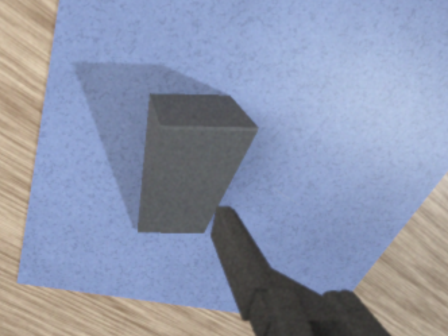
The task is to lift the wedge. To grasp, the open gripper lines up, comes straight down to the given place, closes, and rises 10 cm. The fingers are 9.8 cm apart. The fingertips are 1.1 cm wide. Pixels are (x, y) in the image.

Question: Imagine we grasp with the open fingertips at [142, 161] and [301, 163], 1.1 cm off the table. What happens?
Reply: It's held firmly, and lifts cleanly.
